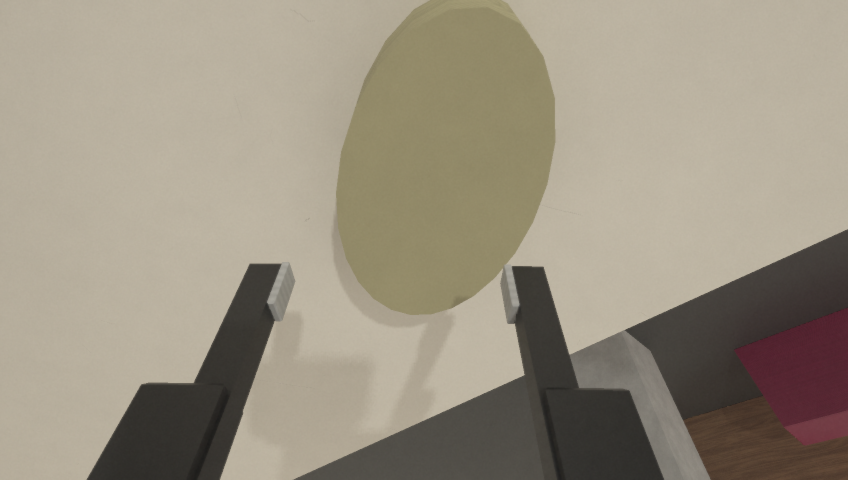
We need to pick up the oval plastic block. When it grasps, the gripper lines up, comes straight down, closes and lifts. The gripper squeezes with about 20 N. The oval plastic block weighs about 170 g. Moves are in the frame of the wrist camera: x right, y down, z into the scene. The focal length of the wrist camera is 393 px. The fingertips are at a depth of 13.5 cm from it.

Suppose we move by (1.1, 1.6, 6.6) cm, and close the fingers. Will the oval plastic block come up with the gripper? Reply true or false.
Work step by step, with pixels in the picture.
Open fingertips: (358, 292) and (498, 294)
Their height above the table: 1.2 cm
Way in: clear.
The fingers overlap it by 1.2 cm from their tips.
They meet a corner or a slope.
That's too steep for friction to hold.
Answer: false

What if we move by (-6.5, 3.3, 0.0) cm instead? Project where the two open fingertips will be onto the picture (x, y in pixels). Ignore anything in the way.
(103, 368) and (312, 370)

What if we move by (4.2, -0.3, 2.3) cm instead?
(414, 260) and (593, 262)

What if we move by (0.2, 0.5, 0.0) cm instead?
(299, 286) and (508, 288)
